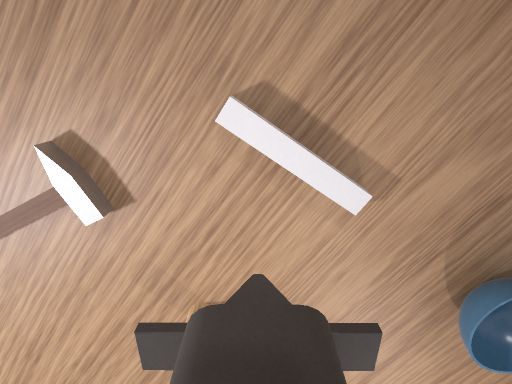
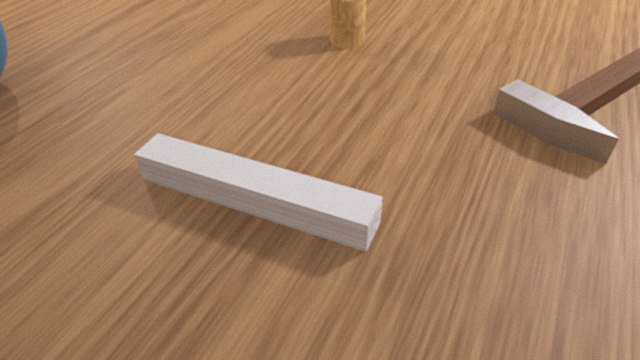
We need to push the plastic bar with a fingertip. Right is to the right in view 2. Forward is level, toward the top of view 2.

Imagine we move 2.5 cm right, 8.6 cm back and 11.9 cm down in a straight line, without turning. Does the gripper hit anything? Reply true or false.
true
